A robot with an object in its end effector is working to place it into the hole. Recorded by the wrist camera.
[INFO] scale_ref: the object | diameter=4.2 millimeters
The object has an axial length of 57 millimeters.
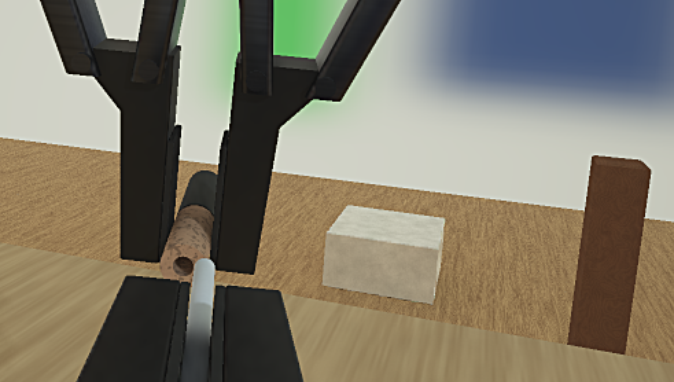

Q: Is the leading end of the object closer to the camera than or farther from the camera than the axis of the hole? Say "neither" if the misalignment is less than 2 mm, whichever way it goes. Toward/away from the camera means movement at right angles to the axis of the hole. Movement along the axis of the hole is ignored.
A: Closer
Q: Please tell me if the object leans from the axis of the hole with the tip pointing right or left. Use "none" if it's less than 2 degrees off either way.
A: Left
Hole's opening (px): (183, 266)
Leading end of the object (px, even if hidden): (204, 266)
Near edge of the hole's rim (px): (185, 256)
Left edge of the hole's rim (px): (172, 263)
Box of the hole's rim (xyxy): [172, 256, 193, 276]
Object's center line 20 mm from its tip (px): (200, 311)
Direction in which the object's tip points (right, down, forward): [0.04, -0.22, 0.97]
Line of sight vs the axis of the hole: 24.0 degrees
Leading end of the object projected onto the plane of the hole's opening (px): (209, 244)
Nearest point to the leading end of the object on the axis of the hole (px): (176, 290)
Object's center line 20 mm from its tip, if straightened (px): (195, 310)
